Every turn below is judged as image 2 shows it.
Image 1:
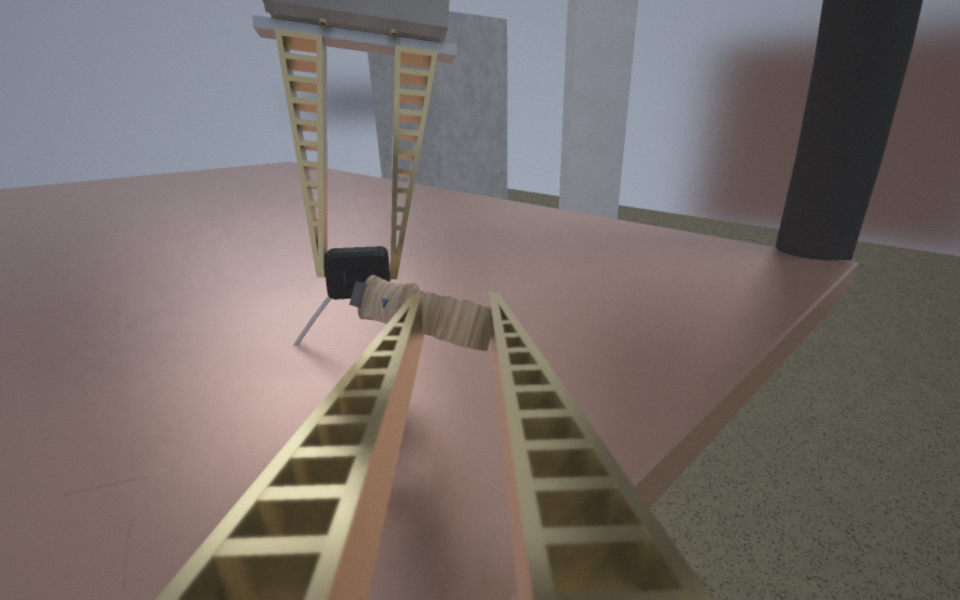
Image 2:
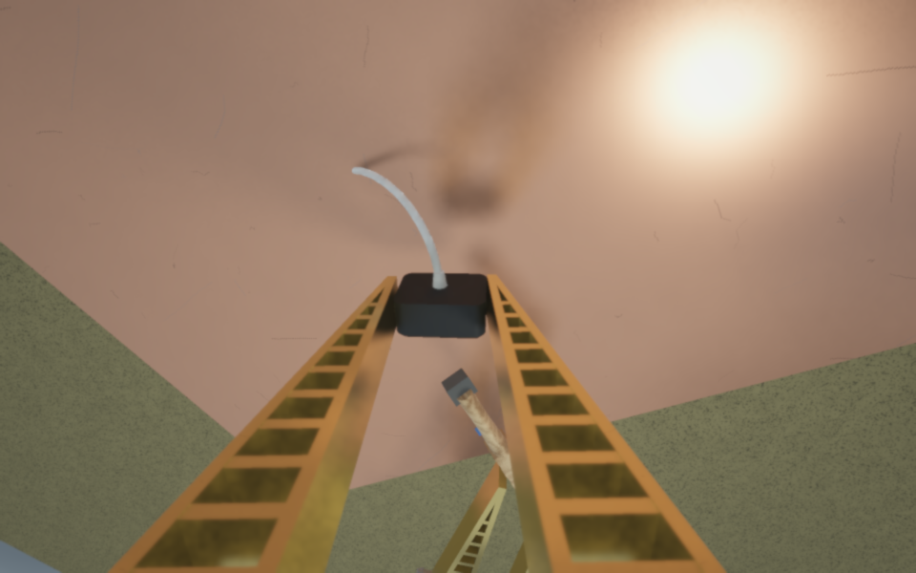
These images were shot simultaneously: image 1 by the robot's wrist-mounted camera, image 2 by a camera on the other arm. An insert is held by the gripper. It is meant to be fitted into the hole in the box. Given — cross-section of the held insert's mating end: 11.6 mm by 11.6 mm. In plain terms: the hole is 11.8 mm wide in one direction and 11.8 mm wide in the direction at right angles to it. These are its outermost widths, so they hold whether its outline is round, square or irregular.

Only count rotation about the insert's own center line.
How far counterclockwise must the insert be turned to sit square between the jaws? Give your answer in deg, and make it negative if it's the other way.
-22

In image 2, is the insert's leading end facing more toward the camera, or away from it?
Toward

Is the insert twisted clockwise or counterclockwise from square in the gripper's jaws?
Counterclockwise
